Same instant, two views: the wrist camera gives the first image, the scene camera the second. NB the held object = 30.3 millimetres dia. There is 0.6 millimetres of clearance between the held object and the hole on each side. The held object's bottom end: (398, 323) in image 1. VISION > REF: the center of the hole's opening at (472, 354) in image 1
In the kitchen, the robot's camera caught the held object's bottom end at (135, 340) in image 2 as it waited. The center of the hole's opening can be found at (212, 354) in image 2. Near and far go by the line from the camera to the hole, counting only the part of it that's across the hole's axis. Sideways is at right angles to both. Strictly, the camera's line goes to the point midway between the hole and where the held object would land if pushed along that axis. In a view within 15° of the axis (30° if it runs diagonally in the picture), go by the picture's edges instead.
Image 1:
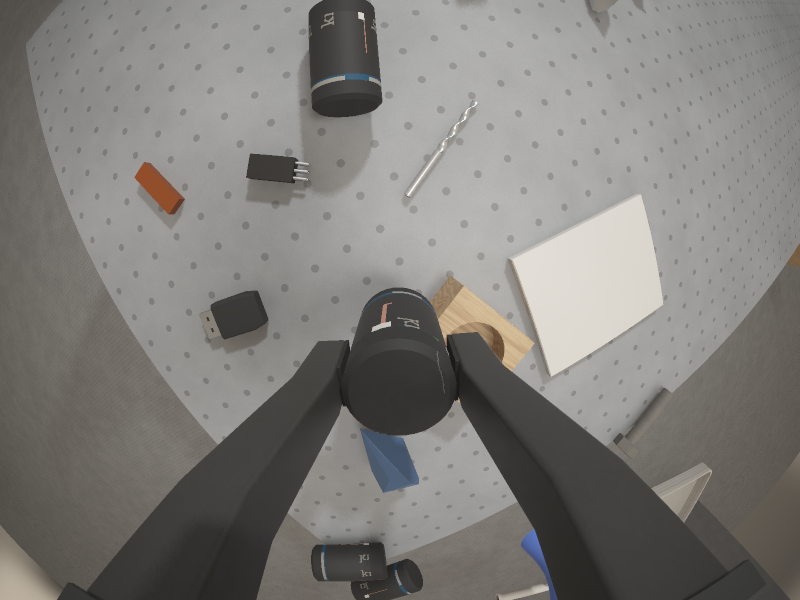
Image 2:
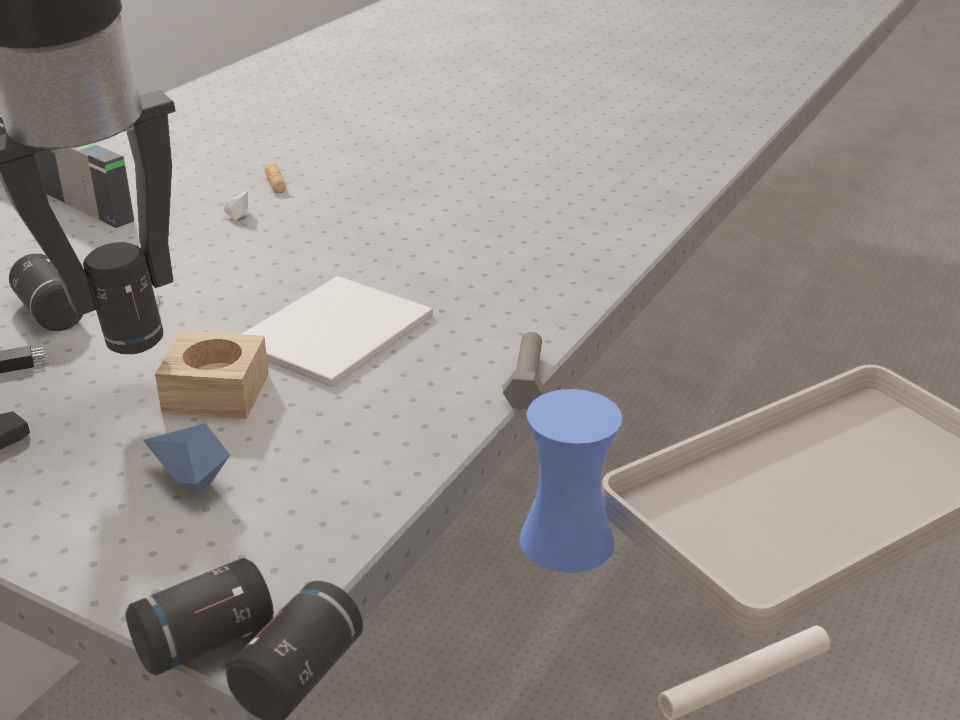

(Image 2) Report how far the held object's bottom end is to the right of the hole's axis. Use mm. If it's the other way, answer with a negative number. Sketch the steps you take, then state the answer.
Leading end at (135, 340), hole at (212, 354)
Gap along the axis ≈ 9.1 mm
Pushed straight in, it lands at (138, 354)
Its miss has a component of 73.4 px to the left
Scale that way ≈ 1.92 px/mm
Offset = 73.4 / 1.92 = 38.2 mm
Answer: -38.2
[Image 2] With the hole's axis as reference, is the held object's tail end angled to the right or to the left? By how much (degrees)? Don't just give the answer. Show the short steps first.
Leading end at (135, 340)
50 mm back along its center line: (113, 259)
If it were straight, that would be at (120, 255)
The difference has a component of 7.3 px to the left
At about 2.05 px/mm, that's 7.3 / 2.05 = 3.6 mm
Its tail end leans asin(3.6 / 50) = 4° that way, so its leading end points to the right
Answer: Left, 4°
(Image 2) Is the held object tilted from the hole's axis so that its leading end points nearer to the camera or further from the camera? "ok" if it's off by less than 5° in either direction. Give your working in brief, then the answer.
Leading end at (135, 340)
50 mm back along its center line: (113, 259)
If it were straight, that would be at (120, 255)
The difference has a component of 2.6 px nearer to the camera
At about 0.87 px/mm, that's 2.6 / 0.87 = 3.0 mm
Its tail end leans asin(3.0 / 50) = 3° that way, so its leading end points further from the camera
Answer: ok
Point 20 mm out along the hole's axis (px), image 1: (486, 374)
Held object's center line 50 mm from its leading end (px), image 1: (399, 390)
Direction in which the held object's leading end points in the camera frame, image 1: [-0.01, -0.29, 0.96]
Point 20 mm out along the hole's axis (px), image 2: (207, 321)
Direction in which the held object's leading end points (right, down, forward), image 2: [0.05, 0.80, 0.59]
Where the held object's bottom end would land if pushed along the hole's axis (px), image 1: (396, 316)
